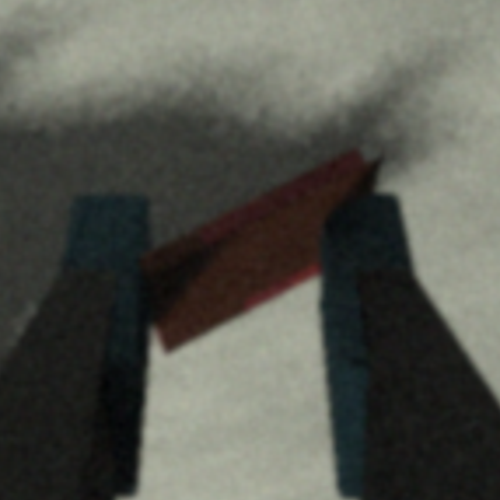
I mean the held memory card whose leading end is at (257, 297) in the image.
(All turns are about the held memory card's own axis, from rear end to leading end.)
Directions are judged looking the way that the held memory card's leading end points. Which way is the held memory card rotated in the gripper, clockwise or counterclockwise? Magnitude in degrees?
counterclockwise, 28°
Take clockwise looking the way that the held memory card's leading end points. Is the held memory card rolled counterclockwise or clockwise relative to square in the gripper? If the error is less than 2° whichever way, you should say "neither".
counterclockwise
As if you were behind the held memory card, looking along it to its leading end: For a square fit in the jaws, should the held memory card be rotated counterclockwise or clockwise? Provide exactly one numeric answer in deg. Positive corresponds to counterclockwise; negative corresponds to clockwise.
-28
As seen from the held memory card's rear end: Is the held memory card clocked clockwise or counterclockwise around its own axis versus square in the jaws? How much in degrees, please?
counterclockwise, 28°
